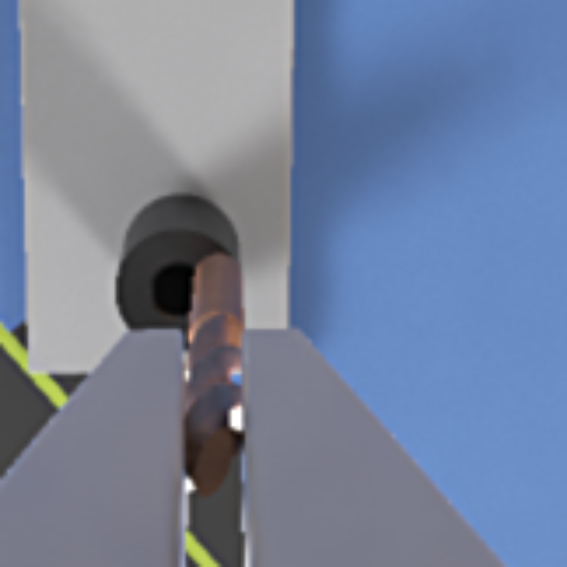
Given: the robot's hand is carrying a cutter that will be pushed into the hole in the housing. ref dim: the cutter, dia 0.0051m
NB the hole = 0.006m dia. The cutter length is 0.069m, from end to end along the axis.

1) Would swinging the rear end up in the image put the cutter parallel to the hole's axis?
No
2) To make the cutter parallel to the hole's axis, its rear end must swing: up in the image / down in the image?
Down
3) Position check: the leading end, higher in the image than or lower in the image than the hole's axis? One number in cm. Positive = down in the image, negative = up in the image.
-0.19
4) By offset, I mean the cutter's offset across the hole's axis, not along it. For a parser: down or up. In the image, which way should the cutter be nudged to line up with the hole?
down
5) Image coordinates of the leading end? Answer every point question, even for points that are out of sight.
(218, 276)
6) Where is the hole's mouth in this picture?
(178, 291)
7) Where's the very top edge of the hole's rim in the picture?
(178, 264)
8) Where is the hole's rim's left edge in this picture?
(151, 291)
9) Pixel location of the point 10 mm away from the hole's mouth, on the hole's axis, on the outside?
(177, 315)
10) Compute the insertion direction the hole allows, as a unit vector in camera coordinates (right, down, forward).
[-0.03, -0.26, 0.96]
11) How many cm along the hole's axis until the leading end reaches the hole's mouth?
Can't tell exactly from nearly end-on: probably 0.00 to 0.80 cm. A look from the side would help.
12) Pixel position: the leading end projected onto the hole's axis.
(178, 293)
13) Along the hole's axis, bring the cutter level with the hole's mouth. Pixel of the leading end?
(218, 274)
